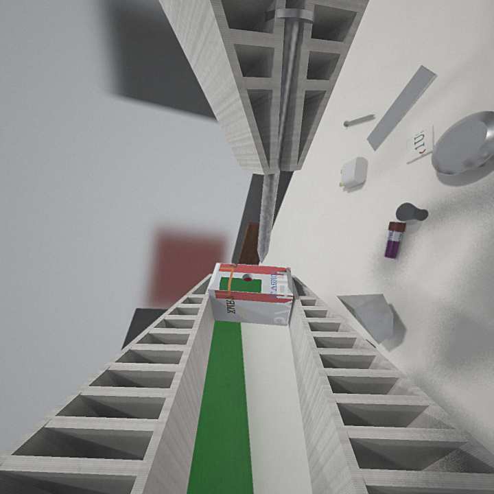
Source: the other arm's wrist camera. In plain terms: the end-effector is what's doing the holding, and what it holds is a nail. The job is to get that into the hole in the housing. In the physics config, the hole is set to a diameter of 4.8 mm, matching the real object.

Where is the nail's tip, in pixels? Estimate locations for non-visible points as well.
(261, 262)
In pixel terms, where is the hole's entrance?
(248, 277)
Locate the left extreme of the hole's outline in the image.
(242, 277)
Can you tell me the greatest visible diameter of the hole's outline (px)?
11 px
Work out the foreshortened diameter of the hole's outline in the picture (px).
8 px
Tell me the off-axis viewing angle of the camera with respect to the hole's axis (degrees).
45°
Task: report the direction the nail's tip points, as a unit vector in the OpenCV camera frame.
[-0.04, 0.77, 0.64]
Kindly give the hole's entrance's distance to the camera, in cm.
8.5 cm
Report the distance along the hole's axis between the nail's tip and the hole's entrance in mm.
7 mm
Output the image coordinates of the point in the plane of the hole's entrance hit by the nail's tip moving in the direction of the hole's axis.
(261, 274)
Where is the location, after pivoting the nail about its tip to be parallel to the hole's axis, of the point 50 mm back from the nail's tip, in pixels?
(267, 115)
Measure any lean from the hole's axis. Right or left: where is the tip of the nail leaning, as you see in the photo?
left
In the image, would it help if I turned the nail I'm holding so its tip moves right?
Yes
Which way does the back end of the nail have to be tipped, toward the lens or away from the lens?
Away from the lens
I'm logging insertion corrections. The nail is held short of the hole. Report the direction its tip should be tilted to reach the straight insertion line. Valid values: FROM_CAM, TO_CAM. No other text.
TO_CAM
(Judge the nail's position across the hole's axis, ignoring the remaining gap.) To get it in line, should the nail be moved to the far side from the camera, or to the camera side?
To the camera side, 2 mm.
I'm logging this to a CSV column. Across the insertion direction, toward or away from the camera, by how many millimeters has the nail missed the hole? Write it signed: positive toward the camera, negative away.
-2
